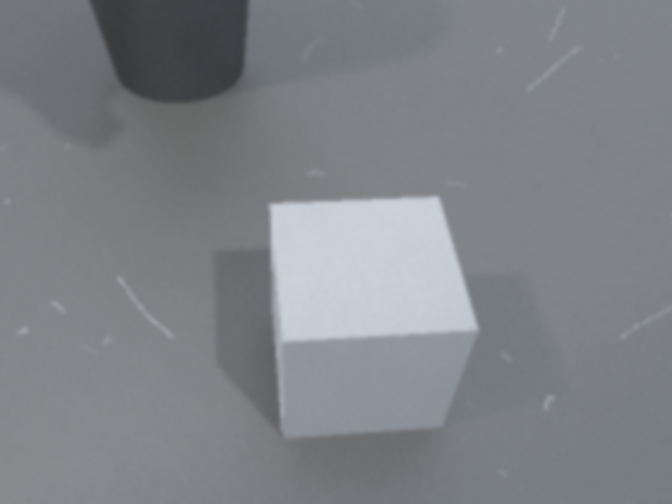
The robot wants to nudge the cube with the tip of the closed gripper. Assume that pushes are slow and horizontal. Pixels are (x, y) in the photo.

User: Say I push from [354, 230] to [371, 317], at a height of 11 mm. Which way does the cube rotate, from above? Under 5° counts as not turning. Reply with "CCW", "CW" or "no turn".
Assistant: CW

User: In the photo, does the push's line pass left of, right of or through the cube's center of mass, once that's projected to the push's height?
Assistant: Right of it

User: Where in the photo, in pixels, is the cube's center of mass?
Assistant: [359, 320]
